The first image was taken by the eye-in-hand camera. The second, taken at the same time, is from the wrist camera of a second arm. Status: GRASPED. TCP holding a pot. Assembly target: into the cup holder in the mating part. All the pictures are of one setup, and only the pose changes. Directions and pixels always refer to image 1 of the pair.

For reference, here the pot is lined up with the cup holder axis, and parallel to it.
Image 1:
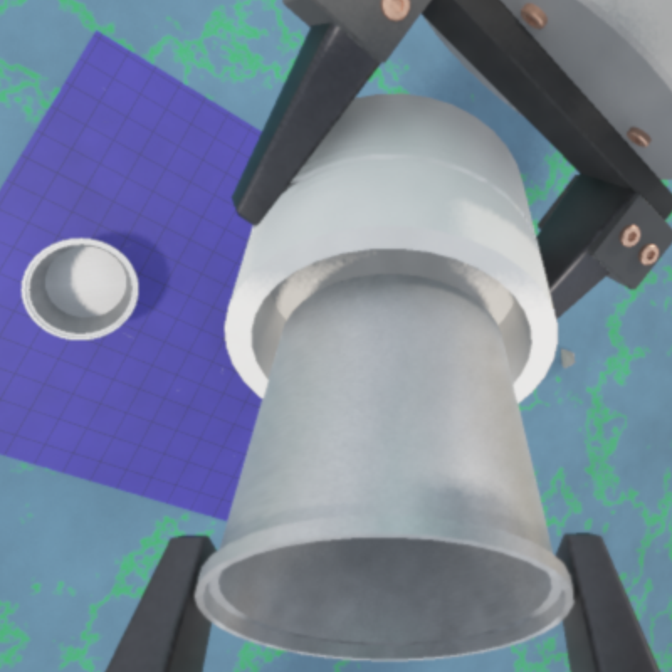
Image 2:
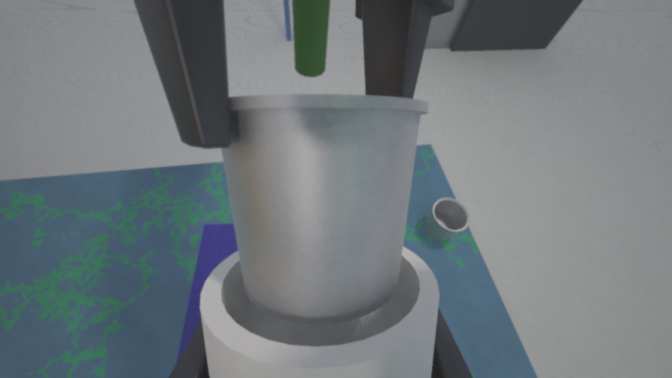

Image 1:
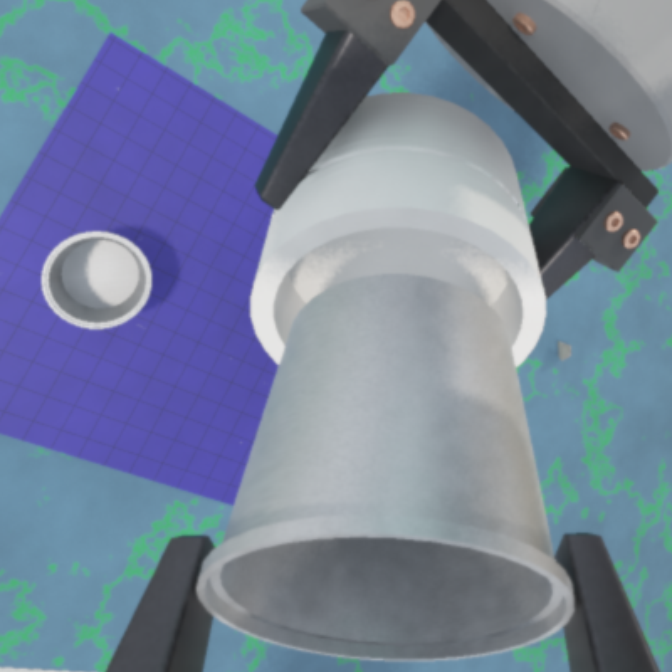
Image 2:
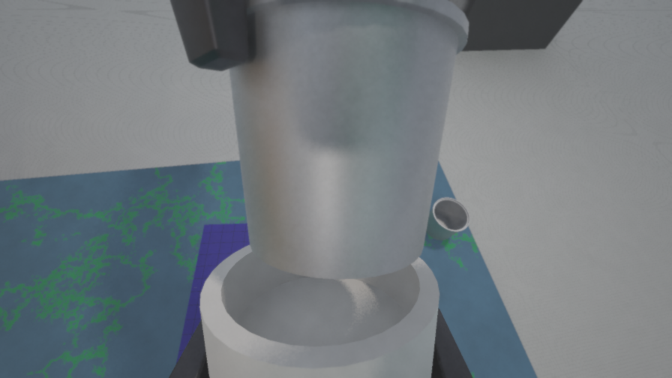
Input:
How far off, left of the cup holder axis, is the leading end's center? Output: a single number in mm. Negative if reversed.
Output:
0
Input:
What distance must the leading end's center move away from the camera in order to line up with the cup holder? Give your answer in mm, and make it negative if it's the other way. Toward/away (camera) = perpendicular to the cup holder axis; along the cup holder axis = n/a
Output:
6
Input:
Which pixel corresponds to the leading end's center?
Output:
x=399, y=353
